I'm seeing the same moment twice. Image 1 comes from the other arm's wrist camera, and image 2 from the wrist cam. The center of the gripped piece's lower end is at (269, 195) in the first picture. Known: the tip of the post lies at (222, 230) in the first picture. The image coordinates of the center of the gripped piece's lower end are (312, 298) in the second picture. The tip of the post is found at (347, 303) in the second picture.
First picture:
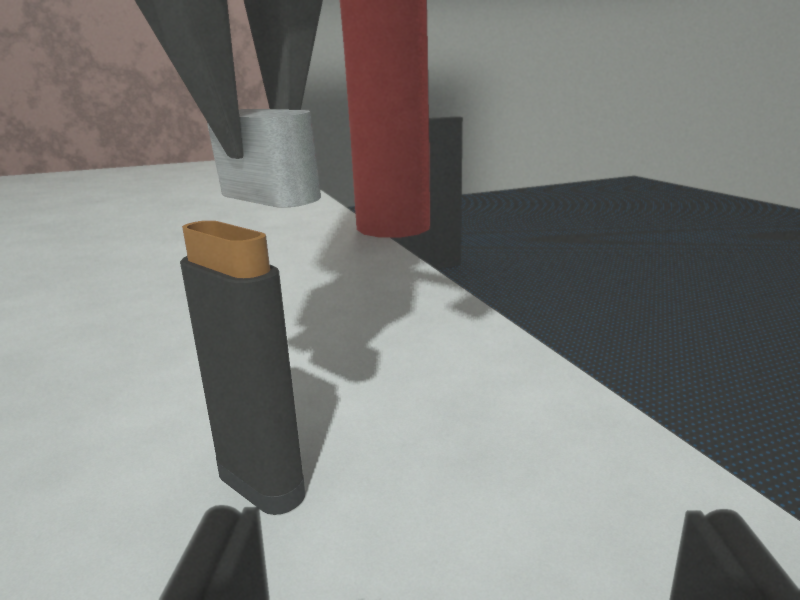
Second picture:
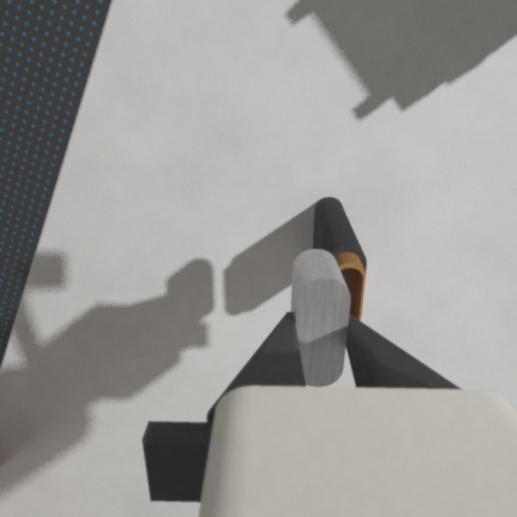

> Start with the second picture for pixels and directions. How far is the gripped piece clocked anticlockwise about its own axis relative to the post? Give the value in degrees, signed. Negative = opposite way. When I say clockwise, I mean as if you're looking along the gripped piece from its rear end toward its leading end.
-1
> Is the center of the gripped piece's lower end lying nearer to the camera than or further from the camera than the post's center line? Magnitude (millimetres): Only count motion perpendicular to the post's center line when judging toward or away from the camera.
nearer, 10.0 mm
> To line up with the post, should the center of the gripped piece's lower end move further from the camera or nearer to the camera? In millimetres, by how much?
further, 10.0 mm
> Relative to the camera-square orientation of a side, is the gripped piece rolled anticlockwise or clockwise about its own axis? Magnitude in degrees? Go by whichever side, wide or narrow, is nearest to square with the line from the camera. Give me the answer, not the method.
clockwise, 14°
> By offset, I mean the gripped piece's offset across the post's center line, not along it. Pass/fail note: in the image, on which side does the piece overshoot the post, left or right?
Left
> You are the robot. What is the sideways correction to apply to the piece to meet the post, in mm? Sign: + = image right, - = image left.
+13.2 mm
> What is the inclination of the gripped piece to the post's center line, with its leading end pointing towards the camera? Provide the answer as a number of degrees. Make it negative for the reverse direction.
1
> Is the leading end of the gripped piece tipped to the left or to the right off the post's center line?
left
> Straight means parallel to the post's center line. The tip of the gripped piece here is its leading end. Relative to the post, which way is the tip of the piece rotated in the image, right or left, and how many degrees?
Left, 3 degrees
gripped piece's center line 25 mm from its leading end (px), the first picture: (256, 116)
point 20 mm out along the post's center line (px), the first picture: (213, 167)
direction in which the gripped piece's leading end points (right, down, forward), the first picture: [0.07, 0.91, 0.42]
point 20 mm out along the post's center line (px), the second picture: (354, 329)
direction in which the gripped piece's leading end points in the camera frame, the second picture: [0.02, -0.38, 0.93]
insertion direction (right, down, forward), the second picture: [0.08, -0.37, 0.92]
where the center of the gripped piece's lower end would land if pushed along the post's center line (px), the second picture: (311, 288)
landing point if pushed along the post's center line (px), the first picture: (273, 223)
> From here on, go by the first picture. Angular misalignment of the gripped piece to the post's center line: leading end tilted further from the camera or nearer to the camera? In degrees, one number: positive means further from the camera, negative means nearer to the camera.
2
